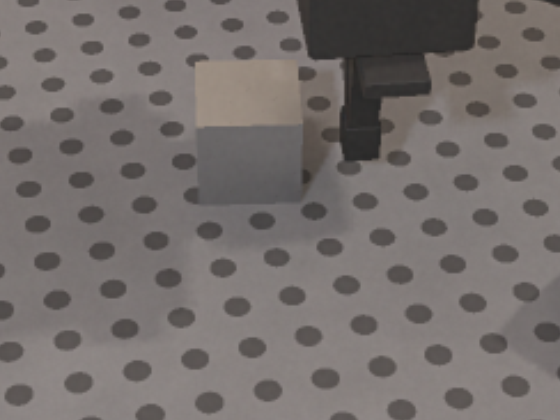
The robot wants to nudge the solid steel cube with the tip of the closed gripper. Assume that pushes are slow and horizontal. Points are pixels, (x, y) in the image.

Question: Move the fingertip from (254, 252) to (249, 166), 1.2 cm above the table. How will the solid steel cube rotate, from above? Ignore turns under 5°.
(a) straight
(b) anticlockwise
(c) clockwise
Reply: a
